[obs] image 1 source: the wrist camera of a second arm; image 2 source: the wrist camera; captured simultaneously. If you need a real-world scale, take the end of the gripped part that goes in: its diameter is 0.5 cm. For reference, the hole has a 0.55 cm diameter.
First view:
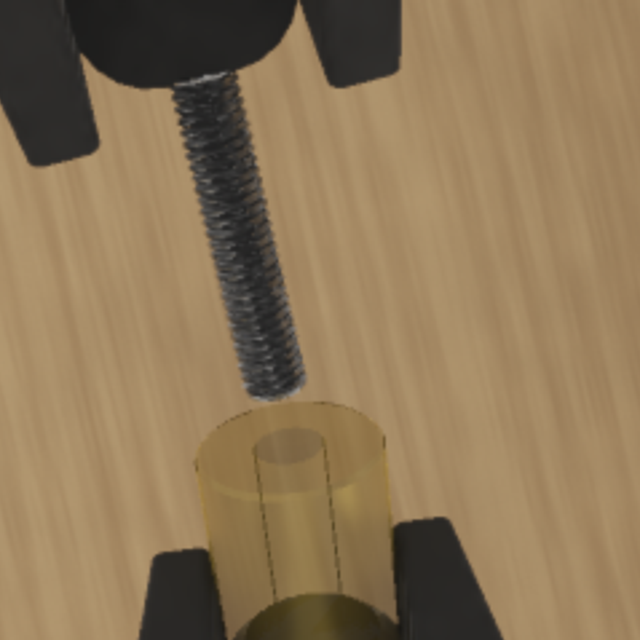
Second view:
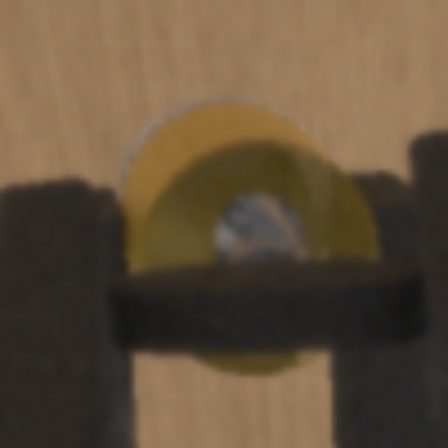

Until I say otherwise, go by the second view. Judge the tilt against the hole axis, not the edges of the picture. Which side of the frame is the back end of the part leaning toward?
Left

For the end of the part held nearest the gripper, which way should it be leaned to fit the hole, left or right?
right

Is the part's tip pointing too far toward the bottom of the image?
Yes

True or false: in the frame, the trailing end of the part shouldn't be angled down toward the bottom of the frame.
False

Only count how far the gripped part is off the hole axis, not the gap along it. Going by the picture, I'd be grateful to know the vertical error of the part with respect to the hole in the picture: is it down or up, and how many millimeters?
Up, 2 mm

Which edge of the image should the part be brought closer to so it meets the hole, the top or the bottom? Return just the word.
bottom
